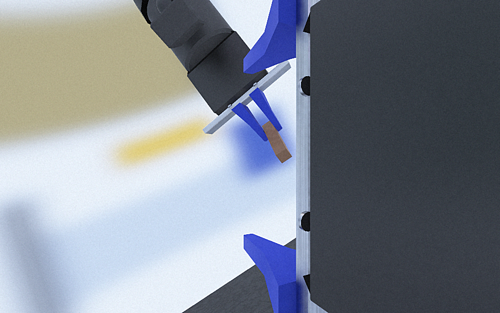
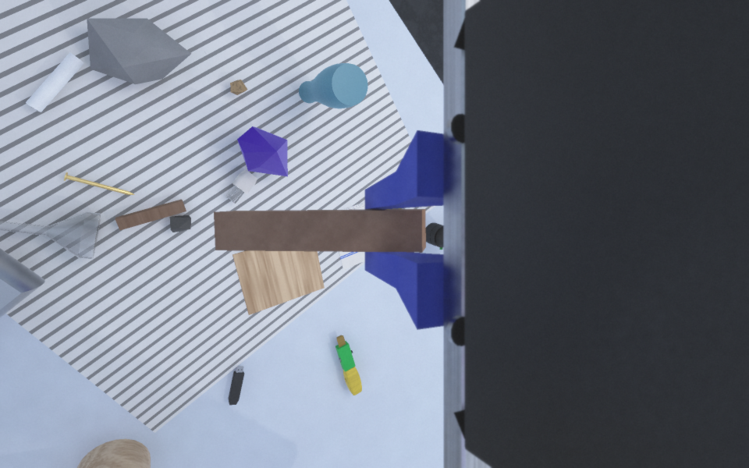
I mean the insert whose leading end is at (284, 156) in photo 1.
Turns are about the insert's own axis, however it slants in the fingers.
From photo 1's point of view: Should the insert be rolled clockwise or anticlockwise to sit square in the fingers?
Anticlockwise

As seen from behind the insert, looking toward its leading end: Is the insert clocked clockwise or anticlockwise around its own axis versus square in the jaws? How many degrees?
Anticlockwise, 4 deg

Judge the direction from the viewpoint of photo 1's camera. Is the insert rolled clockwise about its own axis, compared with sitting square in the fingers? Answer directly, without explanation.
Yes
